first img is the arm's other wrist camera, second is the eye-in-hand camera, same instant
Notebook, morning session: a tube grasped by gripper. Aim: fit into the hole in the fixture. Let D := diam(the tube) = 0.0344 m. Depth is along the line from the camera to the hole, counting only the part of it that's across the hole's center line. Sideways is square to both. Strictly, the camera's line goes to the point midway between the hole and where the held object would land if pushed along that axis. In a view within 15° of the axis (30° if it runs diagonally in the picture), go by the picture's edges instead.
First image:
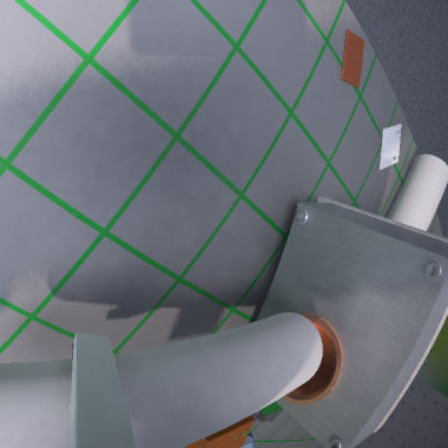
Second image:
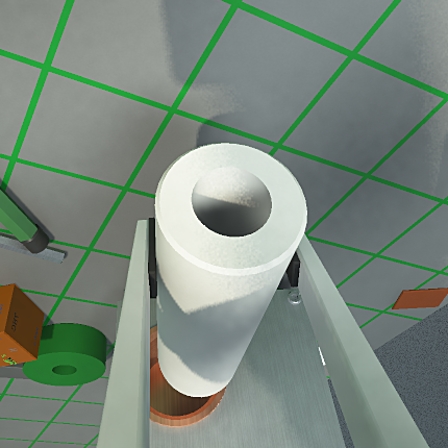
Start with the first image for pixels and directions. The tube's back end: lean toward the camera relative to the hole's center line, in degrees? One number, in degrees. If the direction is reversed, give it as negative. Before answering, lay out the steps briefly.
If it were straight, the tube would be seen about 42° from end-on
It's seen about 34° from end-on
Its back end leans 42 - 34 = 8° toward the camera, so its leading end points away from the camera
So: +8
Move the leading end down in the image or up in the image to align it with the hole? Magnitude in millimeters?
6.4 mm down
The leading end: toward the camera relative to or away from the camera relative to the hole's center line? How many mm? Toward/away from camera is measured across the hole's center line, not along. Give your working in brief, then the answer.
The first image: leading end at [286, 350], hole at [300, 359]
The second image: leading end at [198, 352], hole at [177, 369]
Let g be the gap along the axis, d the offset away from the first image's camera, and s the offset downward in the first image
s ≈ -6.4 mm
In the first image it looks 4.5 mm out along the axis: 0.64 g + 0.76 d + 0.02 s = 4.5
In the second image it looks 9.4 mm across the axis (right is positive): -0.75 d - 0.66 s = 9.4
Solving: g = 15.4 mm, d = -6.9 mm
So: 6.9 mm toward
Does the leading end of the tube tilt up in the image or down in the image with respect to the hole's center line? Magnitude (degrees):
5 degrees up
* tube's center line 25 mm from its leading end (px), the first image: [251, 366]
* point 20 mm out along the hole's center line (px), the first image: [270, 370]
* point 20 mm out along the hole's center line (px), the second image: [175, 349]
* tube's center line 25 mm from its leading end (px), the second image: [201, 334]
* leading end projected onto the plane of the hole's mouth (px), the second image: [197, 367]
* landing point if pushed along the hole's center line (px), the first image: [308, 343]
